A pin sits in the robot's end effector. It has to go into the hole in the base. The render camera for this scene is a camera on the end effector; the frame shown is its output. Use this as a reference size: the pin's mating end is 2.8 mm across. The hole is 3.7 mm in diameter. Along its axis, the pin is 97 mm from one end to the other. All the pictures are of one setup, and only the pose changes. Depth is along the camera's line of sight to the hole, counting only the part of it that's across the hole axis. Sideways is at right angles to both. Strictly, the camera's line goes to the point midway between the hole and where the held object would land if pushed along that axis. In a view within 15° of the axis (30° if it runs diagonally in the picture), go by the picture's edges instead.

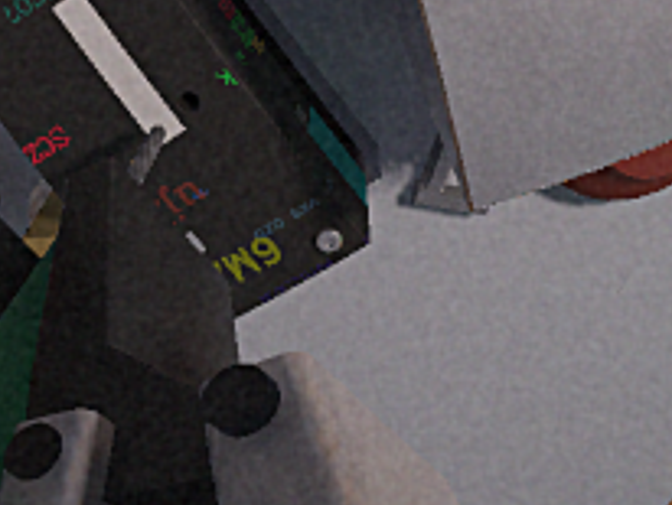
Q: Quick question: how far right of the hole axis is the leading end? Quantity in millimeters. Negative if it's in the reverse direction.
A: -2.0
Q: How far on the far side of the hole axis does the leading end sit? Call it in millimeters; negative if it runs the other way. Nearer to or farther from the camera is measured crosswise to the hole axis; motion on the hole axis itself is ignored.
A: 3.3
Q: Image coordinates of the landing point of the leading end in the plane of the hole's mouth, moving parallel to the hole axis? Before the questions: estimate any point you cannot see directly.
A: [169, 112]

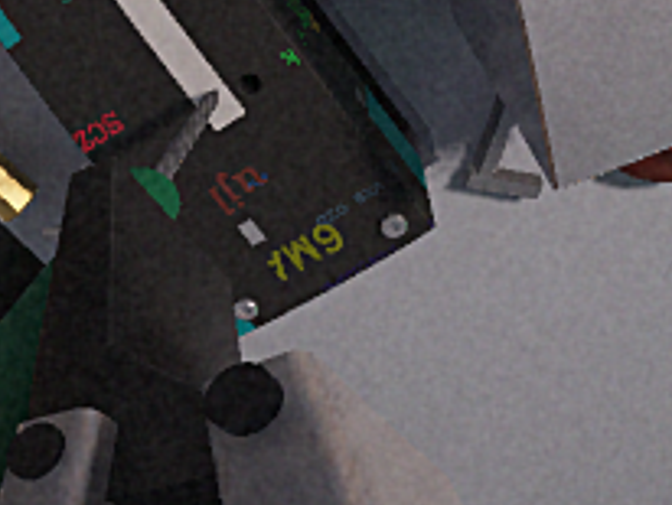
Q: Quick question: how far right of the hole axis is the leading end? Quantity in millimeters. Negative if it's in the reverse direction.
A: -4.7
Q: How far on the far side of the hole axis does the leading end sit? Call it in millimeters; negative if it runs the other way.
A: 1.8
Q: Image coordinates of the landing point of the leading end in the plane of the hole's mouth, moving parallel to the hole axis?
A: [219, 83]

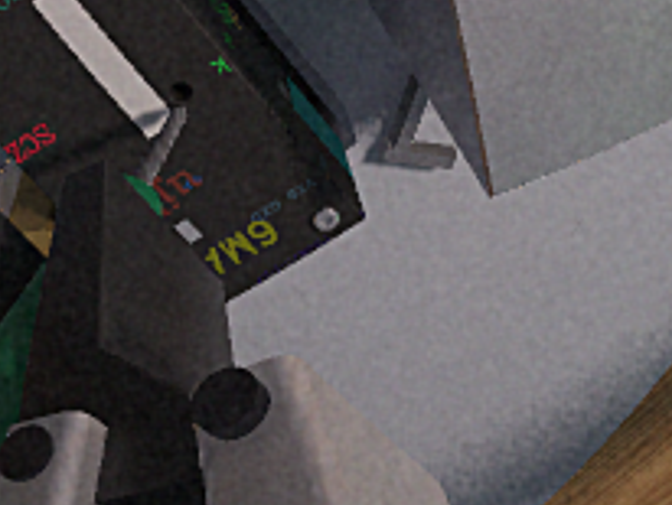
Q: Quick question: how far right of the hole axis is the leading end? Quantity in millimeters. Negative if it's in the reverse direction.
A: 0.6
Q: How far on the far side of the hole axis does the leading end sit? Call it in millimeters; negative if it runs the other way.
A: 1.5
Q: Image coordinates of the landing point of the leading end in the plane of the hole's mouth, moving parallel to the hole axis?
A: [183, 101]

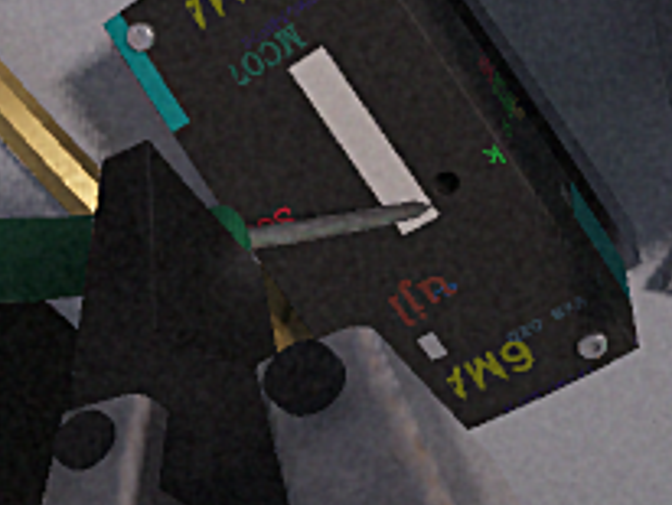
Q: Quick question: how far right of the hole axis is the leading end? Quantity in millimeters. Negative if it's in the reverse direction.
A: -0.9
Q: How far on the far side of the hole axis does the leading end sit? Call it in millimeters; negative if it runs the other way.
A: 3.8
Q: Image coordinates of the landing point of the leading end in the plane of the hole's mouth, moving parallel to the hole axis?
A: [432, 205]

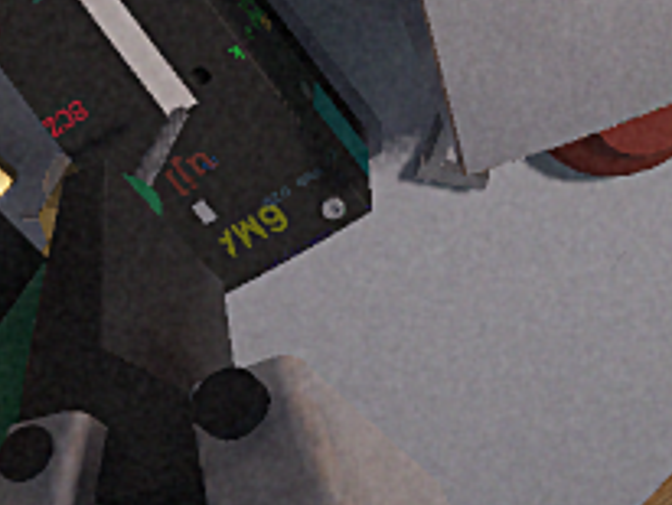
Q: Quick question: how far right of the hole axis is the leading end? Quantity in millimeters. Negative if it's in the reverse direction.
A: 0.0
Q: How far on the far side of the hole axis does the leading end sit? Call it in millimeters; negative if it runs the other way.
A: 0.0
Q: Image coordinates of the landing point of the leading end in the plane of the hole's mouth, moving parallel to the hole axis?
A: [199, 76]

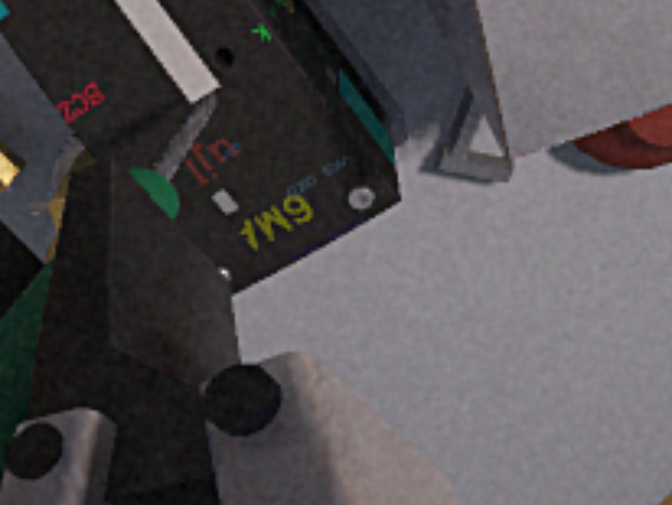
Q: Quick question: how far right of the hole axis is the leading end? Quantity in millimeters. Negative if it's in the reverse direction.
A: 1.1
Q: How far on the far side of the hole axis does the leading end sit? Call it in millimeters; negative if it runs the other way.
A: 2.4
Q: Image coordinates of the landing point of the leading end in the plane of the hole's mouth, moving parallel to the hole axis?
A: [223, 72]

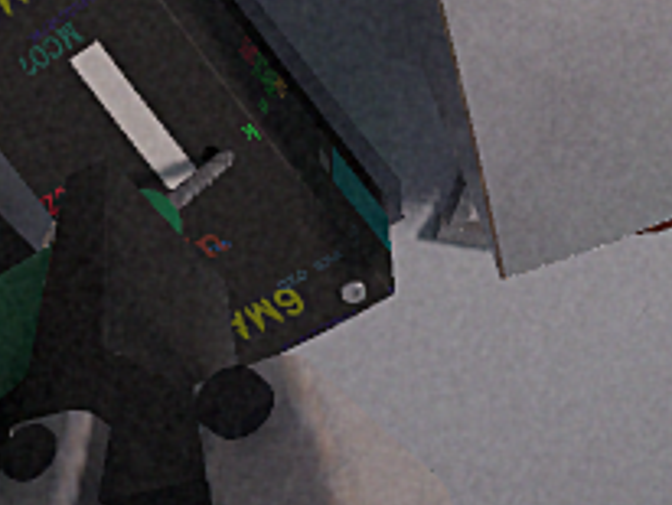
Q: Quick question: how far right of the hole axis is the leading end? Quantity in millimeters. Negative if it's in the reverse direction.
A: 3.1
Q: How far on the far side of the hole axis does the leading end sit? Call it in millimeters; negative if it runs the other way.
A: -3.2
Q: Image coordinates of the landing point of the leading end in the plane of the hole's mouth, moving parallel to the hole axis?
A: [233, 147]

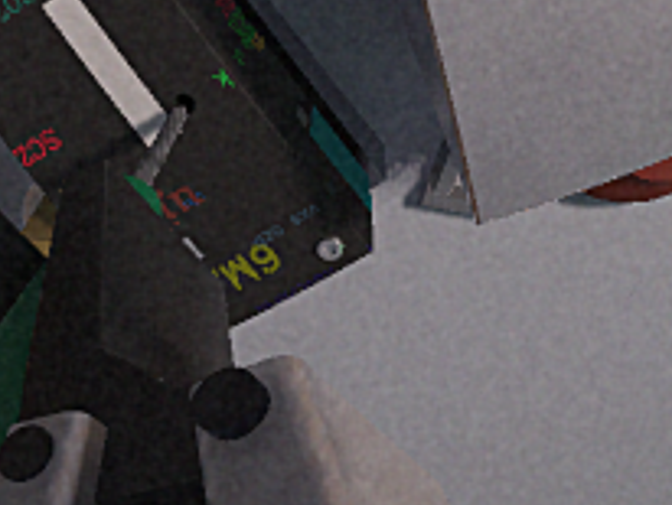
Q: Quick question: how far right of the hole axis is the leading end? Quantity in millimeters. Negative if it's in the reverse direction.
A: 0.1
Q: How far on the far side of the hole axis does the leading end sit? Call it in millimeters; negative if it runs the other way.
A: -0.2
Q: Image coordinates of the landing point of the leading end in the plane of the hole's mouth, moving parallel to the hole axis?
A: [184, 104]
